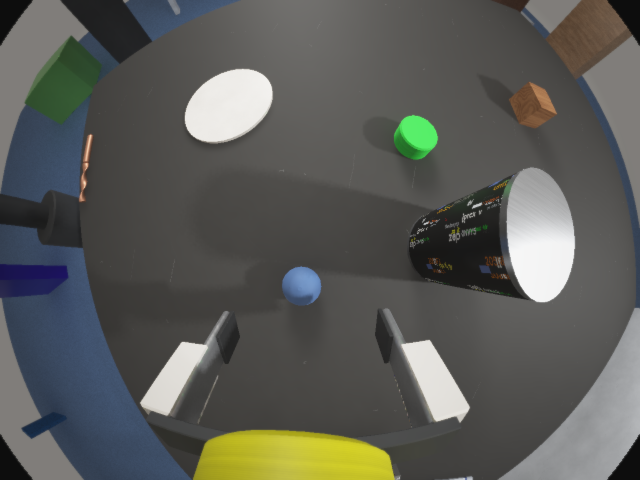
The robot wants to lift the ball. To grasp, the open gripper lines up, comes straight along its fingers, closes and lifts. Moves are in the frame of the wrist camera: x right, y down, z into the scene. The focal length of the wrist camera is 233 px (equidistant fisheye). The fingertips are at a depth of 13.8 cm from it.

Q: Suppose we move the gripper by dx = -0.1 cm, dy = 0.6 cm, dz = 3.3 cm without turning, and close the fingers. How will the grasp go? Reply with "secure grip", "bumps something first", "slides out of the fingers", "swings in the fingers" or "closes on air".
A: closes on air

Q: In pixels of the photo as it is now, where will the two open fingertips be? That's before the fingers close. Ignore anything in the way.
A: (250, 317) and (365, 315)

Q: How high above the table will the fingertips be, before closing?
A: 2.1 cm

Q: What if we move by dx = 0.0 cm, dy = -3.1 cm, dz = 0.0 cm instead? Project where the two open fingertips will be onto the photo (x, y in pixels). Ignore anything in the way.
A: (234, 277) and (378, 274)

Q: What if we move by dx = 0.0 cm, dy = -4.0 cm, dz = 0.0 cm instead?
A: (233, 263) and (378, 259)
